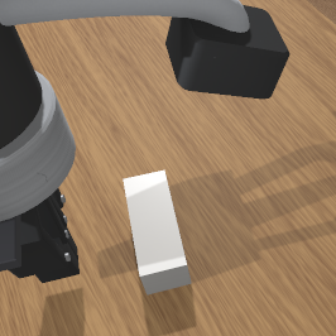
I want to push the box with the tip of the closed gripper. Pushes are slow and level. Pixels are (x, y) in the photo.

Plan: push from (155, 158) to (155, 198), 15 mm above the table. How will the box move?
It slides along with almost no turn.

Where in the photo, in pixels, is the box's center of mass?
(156, 229)

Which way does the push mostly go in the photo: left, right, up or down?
down
